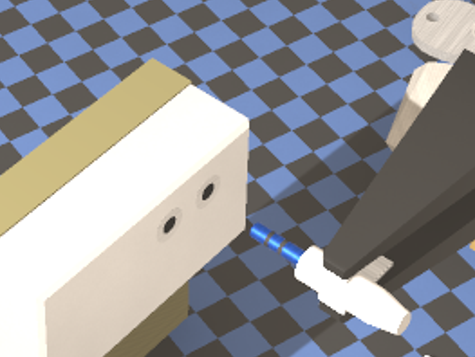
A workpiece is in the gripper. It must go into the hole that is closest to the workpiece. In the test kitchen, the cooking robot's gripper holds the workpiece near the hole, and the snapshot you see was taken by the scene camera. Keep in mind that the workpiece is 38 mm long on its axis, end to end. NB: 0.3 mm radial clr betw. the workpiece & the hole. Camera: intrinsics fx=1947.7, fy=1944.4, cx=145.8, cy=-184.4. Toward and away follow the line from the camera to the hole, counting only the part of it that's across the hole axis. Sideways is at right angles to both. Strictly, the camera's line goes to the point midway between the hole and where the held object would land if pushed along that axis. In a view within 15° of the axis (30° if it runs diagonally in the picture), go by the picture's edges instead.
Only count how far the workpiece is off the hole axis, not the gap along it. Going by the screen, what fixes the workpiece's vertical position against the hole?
Bring it higher
